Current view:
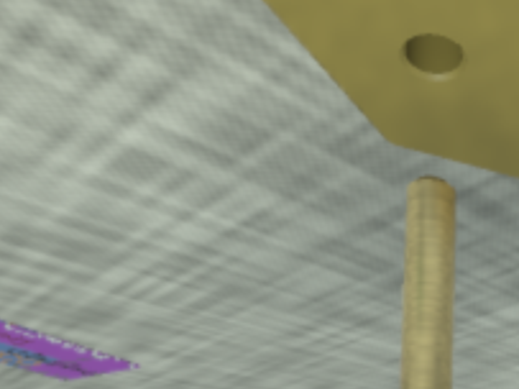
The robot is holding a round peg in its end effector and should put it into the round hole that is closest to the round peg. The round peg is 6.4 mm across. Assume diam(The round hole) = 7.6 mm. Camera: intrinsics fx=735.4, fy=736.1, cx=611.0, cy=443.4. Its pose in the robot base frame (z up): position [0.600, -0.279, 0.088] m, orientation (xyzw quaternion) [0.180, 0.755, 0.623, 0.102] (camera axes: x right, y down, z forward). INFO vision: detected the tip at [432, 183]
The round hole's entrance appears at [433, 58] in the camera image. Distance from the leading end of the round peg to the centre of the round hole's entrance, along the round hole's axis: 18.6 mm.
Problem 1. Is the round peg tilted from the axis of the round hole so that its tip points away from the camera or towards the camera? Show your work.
Tip at [432, 183]
20 mm back along its center line: [427, 331]
If it were straight, that would be at [435, 328]
The difference has a component of 4.0 px away from the camera
At about 2.88 px/mm, that's 4.0 / 2.88 = 1.4 mm
Its back end leans asin(1.4 / 20) = 4° that way, so its tip points towards the camera
=> towards
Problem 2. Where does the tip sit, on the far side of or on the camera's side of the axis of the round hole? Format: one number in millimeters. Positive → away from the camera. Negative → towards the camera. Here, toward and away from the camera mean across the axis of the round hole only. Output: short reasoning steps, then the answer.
Tip at [432, 183], round hole at [433, 58]
Gap along the axis ≈ 18.6 mm
Pushed straight in, it lands at [429, 59]
Its miss has a component of 1.2 px away from the camera
Scale that way ≈ 5.26 px/mm
Offset = 1.2 / 5.26 = 0.2 mm
=> 0.2
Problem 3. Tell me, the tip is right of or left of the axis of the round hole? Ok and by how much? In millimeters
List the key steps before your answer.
Tip at [432, 183], round hole at [433, 58]
Gap along the axis ≈ 18.6 mm
Pushed straight in, it lands at [429, 59]
Its miss has a component of 4.5 px left
Scale that way ≈ 7.63 px/mm
Offset = 4.5 / 7.63 = 0.6 mm
=> 0.6 mm left
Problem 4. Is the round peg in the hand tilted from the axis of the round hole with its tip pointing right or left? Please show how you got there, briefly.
Tip at [432, 183]
20 mm back along its center line: [427, 331]
If it were straight, that would be at [435, 328]
The difference has a component of 7.9 px left
At about 8.19 px/mm, that's 7.9 / 8.19 = 1.0 mm
Its back end leans asin(1.0 / 20) = 3° that way, so its tip points right
=> right
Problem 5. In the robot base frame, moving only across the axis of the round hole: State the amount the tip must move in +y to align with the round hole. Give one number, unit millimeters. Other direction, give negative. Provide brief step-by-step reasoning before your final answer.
Move right ≈ 0.6 mm, along [-0.81, 0.59, 0.00]
Move away from the camera ≈ -0.2 mm, along [0.59, 0.81, 0.00]
y: 0.6 × 0.59 + -0.2 × 0.81 = 0.2 mm
=> 0.2
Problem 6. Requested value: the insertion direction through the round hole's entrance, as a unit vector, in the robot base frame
[0.00, 0.00, -1.00]
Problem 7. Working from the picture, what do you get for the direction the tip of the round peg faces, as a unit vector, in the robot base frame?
[-0.08, -0.03, -1.00]
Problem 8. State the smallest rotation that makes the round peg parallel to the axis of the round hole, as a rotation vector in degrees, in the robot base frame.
[2, -5, 0]
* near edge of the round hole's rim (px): [433, 37]
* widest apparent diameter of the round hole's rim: 58 px
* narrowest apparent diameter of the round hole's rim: 39 px
